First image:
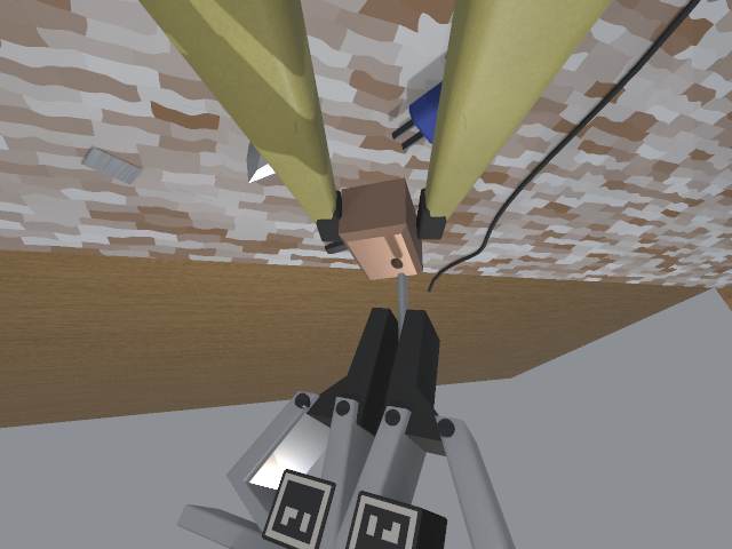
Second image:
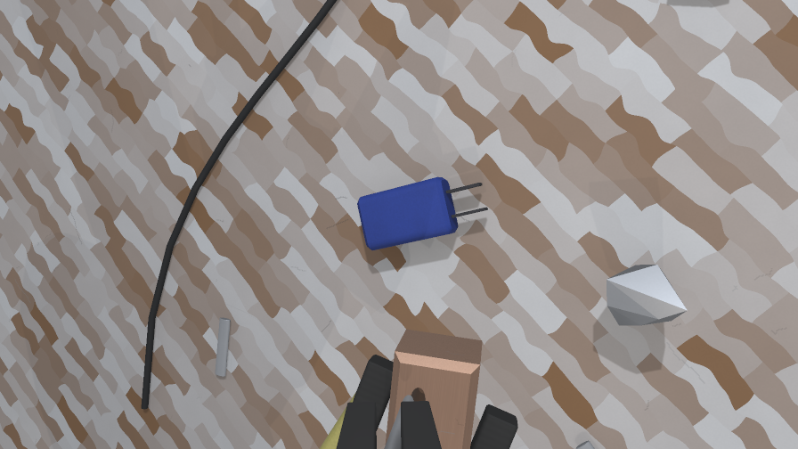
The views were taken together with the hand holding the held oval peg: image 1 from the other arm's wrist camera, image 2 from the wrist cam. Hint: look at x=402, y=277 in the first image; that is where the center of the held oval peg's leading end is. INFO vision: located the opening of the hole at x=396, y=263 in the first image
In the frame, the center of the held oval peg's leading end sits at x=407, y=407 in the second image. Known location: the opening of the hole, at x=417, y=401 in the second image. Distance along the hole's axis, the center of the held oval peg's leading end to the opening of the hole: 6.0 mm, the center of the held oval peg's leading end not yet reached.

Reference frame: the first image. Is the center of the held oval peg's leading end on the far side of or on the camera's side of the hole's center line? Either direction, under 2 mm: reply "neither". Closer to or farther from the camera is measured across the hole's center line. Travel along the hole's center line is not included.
neither
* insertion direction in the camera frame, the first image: [0.02, -0.88, 0.47]
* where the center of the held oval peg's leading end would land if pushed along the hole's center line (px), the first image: x=402, y=263

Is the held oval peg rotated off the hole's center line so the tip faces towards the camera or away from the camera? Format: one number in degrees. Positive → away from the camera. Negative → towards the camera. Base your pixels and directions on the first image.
0
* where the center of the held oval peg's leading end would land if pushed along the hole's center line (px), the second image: x=410, y=398
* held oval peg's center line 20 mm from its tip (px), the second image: x=394, y=443
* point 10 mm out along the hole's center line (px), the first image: x=397, y=285
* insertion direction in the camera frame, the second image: [0.17, -0.12, 0.98]

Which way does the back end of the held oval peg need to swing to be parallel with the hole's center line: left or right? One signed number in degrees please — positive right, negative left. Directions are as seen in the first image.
0
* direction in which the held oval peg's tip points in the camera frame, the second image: [0.17, -0.12, 0.98]
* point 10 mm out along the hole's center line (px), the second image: x=412, y=417

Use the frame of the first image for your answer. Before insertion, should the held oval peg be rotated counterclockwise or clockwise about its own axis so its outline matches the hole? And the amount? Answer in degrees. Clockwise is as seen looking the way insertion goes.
counterclockwise, 2°

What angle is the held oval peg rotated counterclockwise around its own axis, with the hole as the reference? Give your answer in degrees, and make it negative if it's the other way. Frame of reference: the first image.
-2
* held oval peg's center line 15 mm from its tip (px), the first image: x=403, y=312

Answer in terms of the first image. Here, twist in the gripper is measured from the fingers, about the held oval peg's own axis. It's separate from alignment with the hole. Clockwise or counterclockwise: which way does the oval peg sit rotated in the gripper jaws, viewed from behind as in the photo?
Clockwise

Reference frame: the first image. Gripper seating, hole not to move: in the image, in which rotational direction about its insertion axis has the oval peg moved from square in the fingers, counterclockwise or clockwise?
Clockwise
